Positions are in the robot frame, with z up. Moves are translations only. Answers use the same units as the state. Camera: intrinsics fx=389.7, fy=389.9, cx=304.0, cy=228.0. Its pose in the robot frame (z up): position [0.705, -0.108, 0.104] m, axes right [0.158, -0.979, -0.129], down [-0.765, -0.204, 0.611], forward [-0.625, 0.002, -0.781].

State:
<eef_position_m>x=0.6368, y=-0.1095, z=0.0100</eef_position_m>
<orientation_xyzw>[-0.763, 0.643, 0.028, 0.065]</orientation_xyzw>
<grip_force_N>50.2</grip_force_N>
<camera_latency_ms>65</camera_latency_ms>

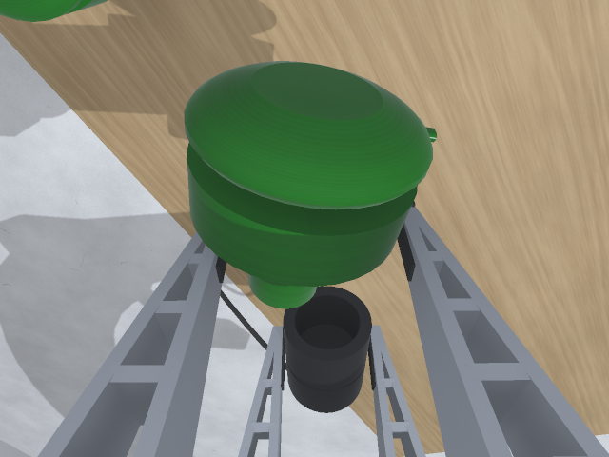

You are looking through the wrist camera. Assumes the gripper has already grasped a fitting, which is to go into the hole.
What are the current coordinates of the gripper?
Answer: x=0.6368, y=-0.1095, z=0.0100

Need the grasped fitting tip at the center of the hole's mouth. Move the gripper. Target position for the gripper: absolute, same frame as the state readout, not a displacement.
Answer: x=0.6089, y=-0.1294, z=-0.0006

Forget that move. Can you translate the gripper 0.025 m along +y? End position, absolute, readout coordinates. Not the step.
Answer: x=0.6368, y=-0.0845, z=0.0100
